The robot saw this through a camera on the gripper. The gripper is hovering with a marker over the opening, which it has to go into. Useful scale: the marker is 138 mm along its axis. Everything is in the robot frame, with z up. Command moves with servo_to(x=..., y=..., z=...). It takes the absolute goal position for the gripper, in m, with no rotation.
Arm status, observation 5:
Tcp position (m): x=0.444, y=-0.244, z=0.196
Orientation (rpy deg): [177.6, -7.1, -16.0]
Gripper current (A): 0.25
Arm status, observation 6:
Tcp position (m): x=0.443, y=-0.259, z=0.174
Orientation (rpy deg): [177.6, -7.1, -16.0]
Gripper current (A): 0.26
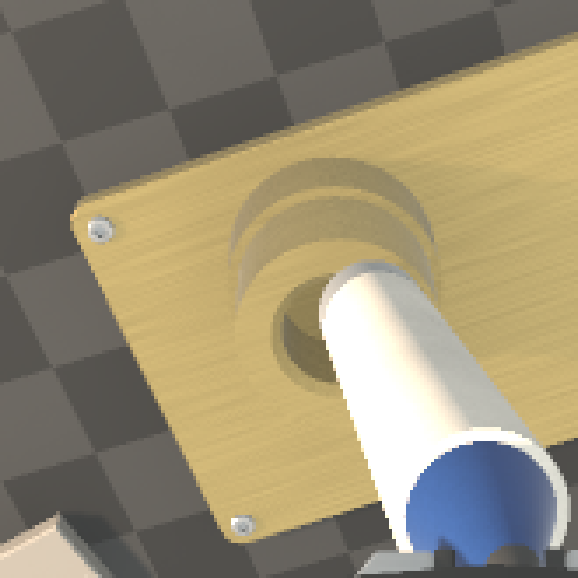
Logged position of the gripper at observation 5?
x=0.444, y=-0.244, z=0.196
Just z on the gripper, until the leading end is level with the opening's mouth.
servo_to(x=0.443, y=-0.259, z=0.167)
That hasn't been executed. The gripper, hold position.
servo_to(x=0.443, y=-0.259, z=0.174)
